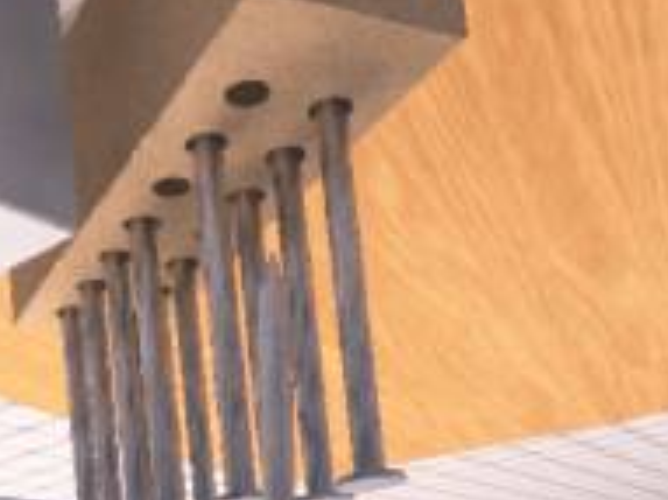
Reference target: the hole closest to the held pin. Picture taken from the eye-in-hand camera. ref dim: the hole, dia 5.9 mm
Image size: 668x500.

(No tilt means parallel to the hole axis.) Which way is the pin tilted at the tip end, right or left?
Right
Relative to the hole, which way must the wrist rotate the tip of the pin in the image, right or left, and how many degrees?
Left, 4 degrees
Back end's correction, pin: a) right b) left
a
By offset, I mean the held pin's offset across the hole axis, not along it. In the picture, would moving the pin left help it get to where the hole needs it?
Yes
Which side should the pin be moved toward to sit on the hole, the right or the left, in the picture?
left
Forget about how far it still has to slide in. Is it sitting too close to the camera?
Yes
